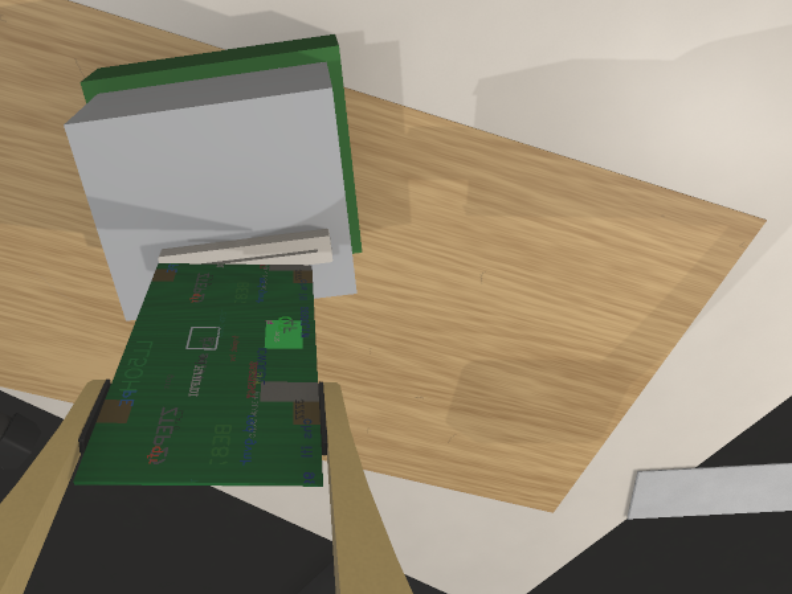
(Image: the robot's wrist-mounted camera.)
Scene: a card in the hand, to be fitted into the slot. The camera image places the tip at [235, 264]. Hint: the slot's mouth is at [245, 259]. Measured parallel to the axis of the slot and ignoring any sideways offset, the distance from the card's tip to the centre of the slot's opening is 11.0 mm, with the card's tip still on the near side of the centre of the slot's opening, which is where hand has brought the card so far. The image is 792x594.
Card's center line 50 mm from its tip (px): [218, 366]
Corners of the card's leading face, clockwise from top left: [162, 262], [308, 264], [308, 266], [162, 265]
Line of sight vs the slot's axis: 33 deg
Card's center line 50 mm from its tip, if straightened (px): [218, 366]
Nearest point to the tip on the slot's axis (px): [243, 276]
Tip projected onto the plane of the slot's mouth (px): [238, 248]
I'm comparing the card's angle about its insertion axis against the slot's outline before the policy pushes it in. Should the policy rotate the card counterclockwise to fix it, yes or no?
Yes.
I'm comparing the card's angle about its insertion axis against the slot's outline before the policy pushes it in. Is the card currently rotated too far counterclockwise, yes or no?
No.
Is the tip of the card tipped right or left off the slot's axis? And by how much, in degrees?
0 deg
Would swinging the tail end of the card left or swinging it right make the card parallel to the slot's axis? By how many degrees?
0 deg
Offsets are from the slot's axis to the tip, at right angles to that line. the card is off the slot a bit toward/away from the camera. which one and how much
toward, 4.3 mm
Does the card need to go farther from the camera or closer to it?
Farther from the camera, by 4.3 mm.
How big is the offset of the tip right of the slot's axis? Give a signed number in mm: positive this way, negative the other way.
-3.3
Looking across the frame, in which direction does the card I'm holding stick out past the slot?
To the left.
